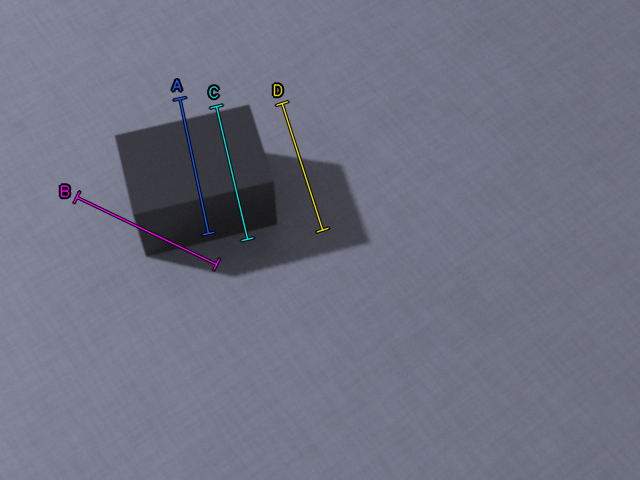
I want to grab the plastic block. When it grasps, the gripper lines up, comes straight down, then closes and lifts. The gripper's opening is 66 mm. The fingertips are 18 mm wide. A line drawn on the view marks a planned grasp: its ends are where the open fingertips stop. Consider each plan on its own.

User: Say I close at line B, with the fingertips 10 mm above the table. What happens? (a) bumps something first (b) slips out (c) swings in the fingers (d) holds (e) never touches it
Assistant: b

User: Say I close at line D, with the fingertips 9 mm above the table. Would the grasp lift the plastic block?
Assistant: No.
